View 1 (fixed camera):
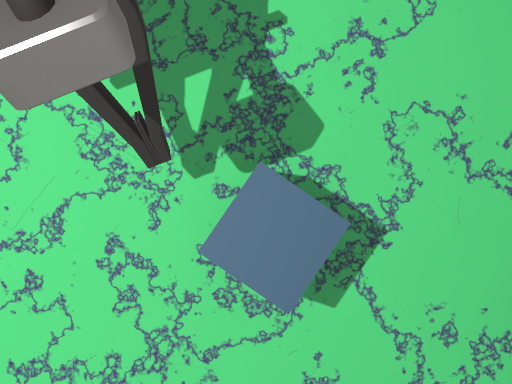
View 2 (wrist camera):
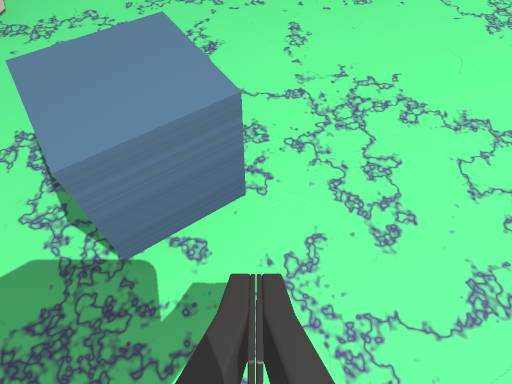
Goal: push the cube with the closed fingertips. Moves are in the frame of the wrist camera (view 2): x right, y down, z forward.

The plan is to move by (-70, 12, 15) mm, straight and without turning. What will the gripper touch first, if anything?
Nothing

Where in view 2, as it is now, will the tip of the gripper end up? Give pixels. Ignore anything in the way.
(38, 319)

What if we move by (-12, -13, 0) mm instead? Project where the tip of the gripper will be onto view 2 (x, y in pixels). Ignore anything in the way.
(210, 246)
